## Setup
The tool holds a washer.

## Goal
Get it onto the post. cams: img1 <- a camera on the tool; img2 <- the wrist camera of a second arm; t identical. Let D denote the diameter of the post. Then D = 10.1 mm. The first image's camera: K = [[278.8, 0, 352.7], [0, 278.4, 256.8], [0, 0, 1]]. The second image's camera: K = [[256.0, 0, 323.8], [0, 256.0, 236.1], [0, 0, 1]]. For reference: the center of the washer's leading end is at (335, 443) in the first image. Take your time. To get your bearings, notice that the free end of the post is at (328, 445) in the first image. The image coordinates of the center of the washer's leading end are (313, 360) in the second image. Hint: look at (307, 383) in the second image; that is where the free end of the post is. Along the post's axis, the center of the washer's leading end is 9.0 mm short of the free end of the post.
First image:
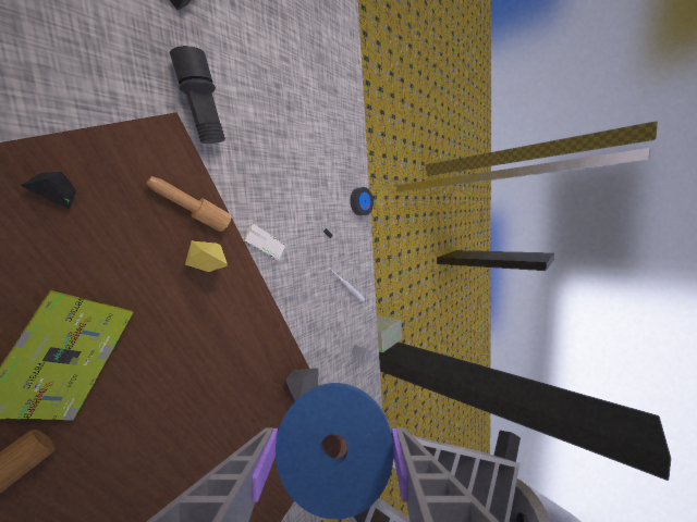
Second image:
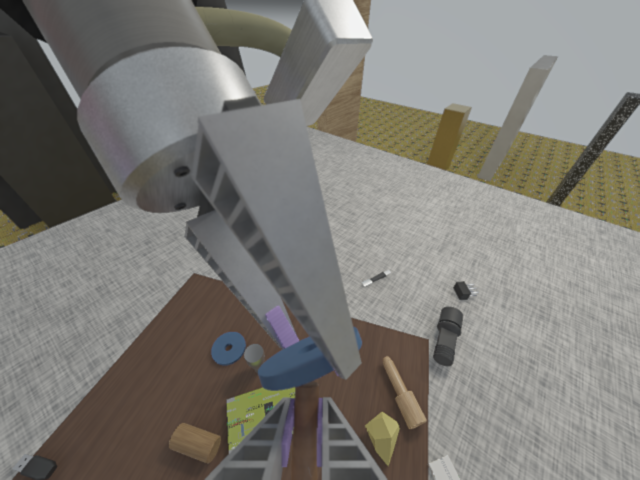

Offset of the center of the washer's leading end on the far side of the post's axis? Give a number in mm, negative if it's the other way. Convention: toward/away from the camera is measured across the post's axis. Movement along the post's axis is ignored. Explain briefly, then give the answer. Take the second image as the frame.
Leading end at (313, 360), post at (307, 383)
Gap along the axis ≈ 9.0 mm
Pushed straight on, it lands at (312, 384)
Its miss has a component of 1.6 px towards the camera
Scale that way ≈ 0.54 px/mm
Offset = 1.6 / 0.54 = 3.0 mm
So: -3.0
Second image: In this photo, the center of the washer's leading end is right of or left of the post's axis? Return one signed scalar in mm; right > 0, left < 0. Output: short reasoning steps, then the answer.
Leading end at (313, 360), post at (307, 383)
Gap along the axis ≈ 9.0 mm
Pushed straight on, it lands at (312, 384)
Its miss has a component of 5.3 px right
Scale that way ≈ 2.4 px/mm
Offset = 5.3 / 2.4 = 2.2 mm
So: 2.2
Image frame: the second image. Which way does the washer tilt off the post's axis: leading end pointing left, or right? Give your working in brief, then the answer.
Leading end at (313, 360)
10 mm back along its center line: (305, 337)
If it were straight, that would be at (313, 335)
The difference has a component of 8.7 px left
At about 2.31 px/mm, that's 8.7 / 2.31 = 3.8 mm
Its rear end leans asin(3.8 / 10) = 22° that way, so its leading end points right
So: right
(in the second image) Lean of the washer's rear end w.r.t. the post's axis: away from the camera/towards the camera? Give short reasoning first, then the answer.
If it were straight, the washer would be seen about 83° from end-on
It's seen about 75° from end-on
Its rear end leans 83 - 75 = 8° towards the camera, so its leading end points away from the camera
So: towards
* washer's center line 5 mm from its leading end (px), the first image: (333, 449)
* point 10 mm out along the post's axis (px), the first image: (325, 445)
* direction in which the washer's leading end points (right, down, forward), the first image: [0.07, 0.20, 0.98]
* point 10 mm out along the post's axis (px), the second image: (308, 357)
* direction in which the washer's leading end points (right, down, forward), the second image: [0.36, 0.92, -0.14]
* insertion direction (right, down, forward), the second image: [-0.02, 0.95, -0.32]
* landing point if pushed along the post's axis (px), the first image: (337, 443)
